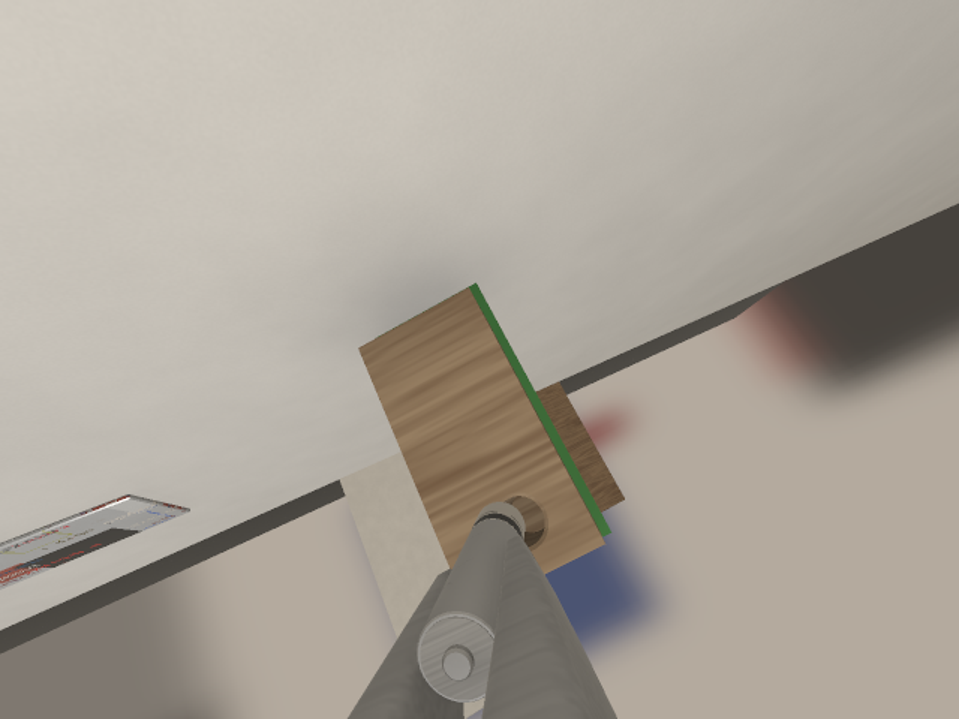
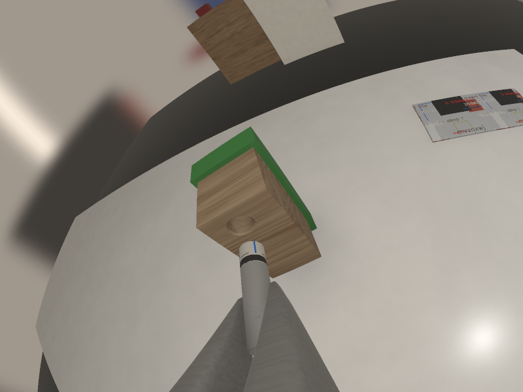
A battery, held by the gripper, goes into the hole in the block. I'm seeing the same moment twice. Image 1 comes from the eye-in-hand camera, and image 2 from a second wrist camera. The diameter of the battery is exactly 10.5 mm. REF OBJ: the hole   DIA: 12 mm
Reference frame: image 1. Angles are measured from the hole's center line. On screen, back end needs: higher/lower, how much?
Higher, 12.8°

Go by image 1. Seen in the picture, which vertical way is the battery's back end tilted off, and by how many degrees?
Down, 12.8°

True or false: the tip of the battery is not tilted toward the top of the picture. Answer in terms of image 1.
False

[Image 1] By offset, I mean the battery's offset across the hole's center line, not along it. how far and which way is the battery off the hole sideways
3 mm left

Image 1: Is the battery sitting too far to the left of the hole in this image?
Yes

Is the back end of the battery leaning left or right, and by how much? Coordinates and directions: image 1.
Right, 2.2°

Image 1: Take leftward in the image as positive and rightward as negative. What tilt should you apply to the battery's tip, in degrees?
-2.2°
